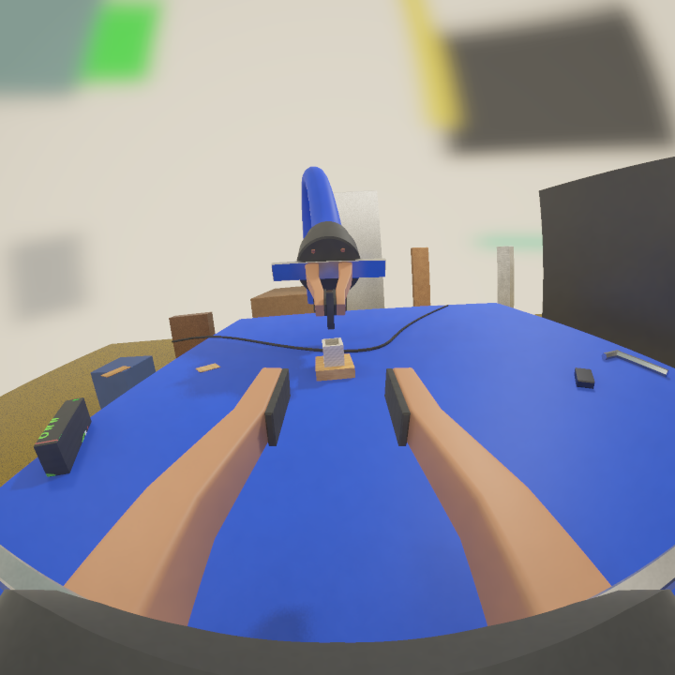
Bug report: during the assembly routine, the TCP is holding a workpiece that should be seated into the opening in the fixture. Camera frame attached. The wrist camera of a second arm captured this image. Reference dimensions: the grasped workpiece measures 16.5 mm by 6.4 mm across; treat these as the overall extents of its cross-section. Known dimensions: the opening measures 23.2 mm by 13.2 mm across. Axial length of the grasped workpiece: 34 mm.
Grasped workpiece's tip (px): (331, 328)
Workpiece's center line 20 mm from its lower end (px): (330, 306)
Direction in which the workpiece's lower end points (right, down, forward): [0.03, 0.97, 0.24]
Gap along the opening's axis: 14.5 mm
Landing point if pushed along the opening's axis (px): (332, 343)
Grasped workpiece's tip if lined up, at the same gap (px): (331, 327)
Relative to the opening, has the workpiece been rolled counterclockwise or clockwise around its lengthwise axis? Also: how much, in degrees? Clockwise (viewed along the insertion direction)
3 degrees clockwise
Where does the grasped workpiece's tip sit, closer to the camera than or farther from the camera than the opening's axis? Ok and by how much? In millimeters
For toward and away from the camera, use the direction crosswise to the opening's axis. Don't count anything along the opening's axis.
Hard to tell from this view: somewhere between 12.0 mm closer and 4.0 mm farther. I'd look again from closer, or from another side.
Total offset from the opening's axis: 4.3 mm
